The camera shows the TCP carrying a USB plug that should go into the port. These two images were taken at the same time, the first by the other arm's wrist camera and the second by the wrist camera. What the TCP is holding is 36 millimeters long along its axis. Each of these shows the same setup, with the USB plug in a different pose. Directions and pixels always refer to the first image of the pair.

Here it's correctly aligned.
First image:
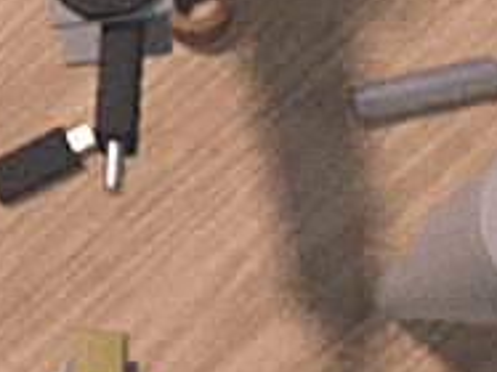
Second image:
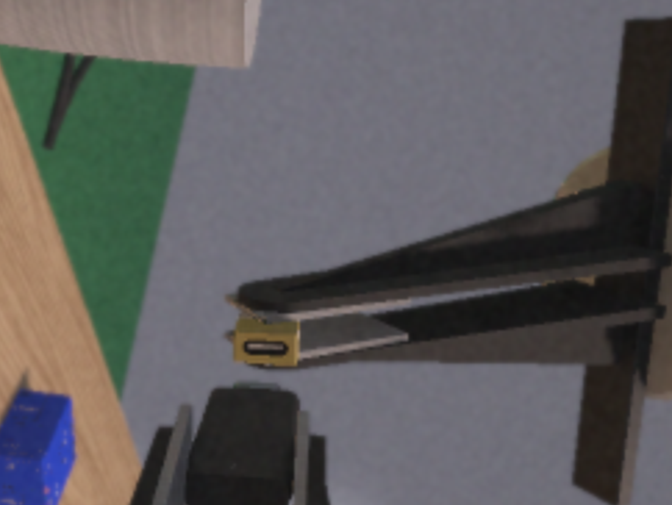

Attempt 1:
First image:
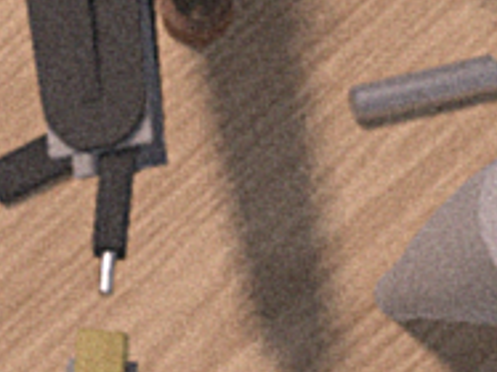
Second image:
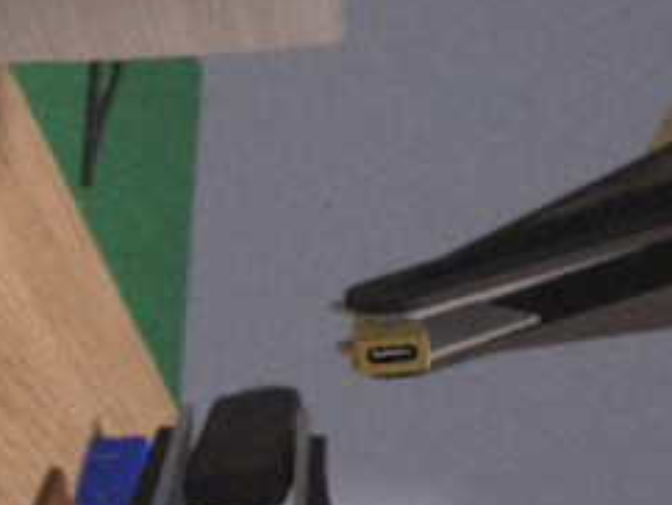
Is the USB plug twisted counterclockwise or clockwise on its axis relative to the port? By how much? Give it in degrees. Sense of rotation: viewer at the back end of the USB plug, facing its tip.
3.7° counterclockwise
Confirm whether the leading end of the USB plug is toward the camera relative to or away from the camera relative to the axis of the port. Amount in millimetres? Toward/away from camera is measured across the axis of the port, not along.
22.6 mm away

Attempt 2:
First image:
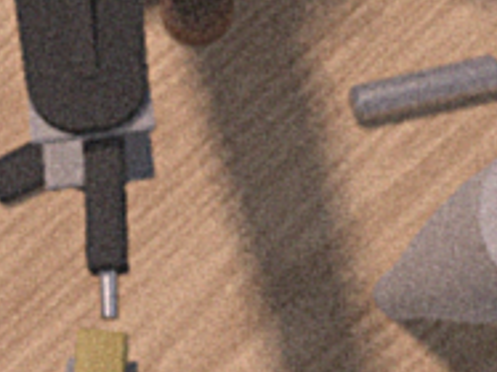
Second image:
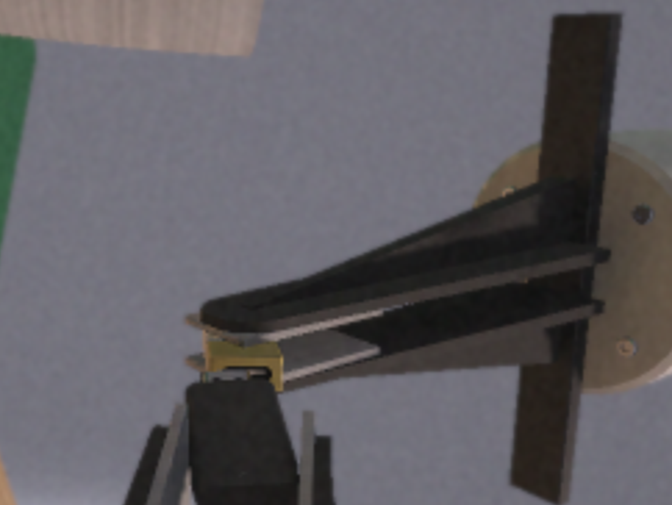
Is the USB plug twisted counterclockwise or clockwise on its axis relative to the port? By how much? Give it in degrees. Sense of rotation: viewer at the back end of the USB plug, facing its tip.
1.5° counterclockwise
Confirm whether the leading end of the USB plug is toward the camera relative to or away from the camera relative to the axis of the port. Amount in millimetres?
3.6 mm away

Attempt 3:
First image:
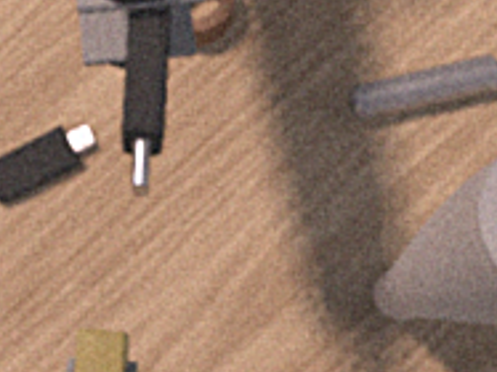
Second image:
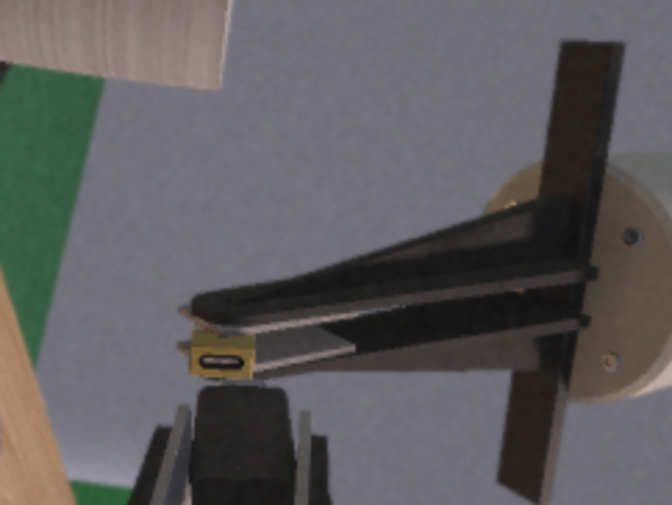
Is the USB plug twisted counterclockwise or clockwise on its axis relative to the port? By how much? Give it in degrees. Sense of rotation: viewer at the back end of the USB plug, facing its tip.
2.4° counterclockwise
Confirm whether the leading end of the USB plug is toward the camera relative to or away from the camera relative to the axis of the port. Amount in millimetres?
4.0 mm toward

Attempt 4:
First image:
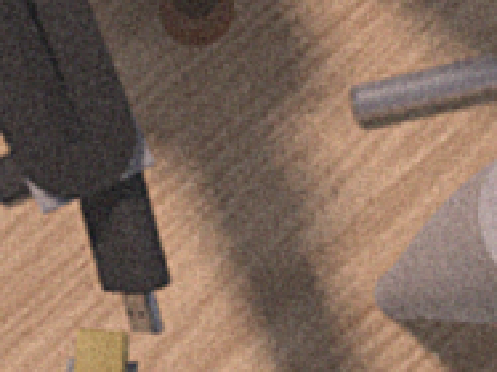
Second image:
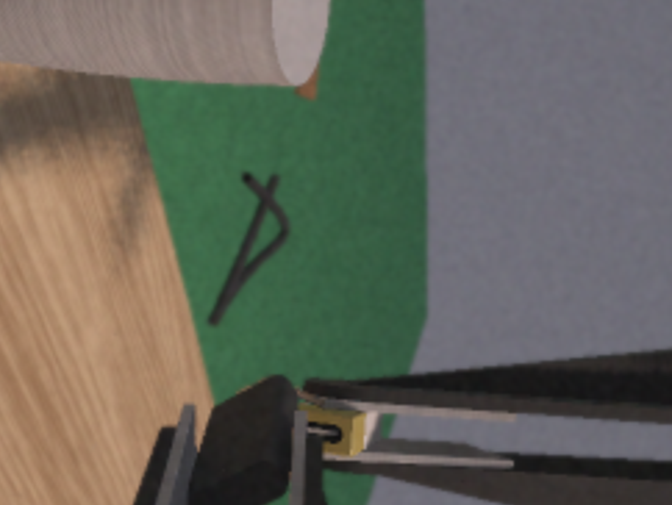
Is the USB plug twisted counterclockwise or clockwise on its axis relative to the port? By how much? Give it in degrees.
31.8° counterclockwise
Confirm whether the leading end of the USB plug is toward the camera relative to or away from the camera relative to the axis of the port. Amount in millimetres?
10.3 mm away
